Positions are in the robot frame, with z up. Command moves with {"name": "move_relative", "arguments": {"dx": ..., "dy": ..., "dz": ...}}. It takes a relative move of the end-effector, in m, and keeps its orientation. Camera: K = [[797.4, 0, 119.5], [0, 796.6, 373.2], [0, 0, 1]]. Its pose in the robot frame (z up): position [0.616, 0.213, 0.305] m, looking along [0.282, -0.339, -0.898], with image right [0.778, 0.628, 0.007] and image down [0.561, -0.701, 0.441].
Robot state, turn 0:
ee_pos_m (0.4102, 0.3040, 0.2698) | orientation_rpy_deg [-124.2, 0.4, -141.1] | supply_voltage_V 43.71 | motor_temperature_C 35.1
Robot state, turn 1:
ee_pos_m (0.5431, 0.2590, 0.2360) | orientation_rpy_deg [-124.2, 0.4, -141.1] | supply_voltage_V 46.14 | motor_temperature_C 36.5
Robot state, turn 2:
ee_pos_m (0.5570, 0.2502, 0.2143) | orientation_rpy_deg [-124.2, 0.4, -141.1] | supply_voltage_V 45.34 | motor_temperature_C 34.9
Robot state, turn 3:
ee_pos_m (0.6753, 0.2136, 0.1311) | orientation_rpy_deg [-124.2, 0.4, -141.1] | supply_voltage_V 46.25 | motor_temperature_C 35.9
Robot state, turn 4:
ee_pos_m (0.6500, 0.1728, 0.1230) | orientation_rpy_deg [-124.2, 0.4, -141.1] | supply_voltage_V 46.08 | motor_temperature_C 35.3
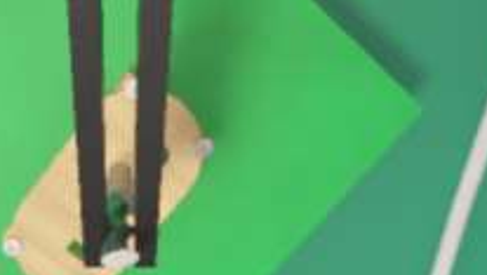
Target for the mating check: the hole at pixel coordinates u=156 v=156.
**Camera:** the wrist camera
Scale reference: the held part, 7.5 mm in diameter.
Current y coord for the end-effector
0.1728
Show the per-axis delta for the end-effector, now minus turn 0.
(0.2398, -0.1312, -0.1468)
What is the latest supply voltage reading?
46.08 V
